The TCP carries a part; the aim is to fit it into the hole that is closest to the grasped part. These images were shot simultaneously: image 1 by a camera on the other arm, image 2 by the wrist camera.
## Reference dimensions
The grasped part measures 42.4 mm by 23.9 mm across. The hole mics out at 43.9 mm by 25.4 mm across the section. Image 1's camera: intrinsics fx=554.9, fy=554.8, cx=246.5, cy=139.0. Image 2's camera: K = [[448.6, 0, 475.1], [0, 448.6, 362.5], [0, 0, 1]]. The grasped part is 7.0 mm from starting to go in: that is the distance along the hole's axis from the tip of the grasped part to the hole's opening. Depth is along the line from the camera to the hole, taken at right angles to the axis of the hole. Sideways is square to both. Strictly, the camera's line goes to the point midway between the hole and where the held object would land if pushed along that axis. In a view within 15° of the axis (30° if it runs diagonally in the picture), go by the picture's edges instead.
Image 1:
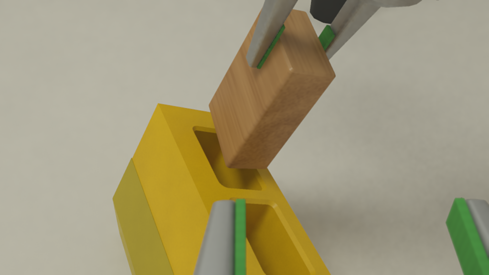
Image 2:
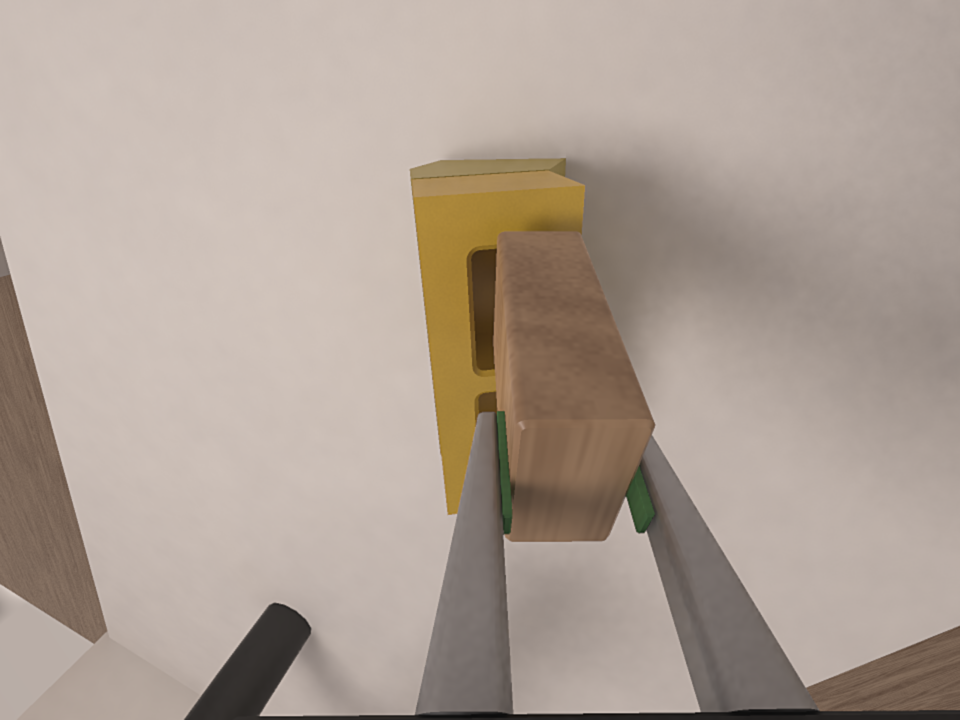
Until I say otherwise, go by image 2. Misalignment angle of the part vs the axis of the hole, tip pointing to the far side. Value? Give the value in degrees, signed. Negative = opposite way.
-8
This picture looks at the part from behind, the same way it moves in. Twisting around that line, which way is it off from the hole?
Clockwise.
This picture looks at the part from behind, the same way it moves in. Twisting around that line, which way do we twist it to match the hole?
Counterclockwise.
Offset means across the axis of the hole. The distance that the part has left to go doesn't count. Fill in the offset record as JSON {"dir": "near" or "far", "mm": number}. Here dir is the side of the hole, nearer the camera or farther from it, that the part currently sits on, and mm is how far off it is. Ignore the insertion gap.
{"dir": "near", "mm": 5.5}
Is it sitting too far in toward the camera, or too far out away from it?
Too far in toward the camera
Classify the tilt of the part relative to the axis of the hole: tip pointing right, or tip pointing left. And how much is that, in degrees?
Right, 13°
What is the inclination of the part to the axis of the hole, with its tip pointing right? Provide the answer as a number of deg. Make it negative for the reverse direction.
13
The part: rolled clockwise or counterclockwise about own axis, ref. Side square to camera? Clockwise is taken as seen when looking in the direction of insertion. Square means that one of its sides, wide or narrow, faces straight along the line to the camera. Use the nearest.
Clockwise
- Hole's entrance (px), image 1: (228, 157)
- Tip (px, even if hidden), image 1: (236, 136)
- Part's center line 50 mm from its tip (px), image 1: (278, 71)
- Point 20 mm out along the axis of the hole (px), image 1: (246, 127)
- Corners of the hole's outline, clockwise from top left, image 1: (194, 127), (233, 133), (265, 188), (223, 185)
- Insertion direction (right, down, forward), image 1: [-0.45, 0.76, 0.48]
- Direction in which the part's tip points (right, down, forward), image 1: [-0.40, 0.60, 0.69]
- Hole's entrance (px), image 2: (512, 313)
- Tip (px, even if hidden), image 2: (533, 293)
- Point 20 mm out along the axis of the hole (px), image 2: (525, 339)
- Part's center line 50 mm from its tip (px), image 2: (555, 413)
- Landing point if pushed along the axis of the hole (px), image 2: (527, 285)
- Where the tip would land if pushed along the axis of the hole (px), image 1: (230, 146)
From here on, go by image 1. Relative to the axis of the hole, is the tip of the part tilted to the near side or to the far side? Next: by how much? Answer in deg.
Far side, 15°
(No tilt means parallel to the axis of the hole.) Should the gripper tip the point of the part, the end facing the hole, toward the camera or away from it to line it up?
Toward the camera
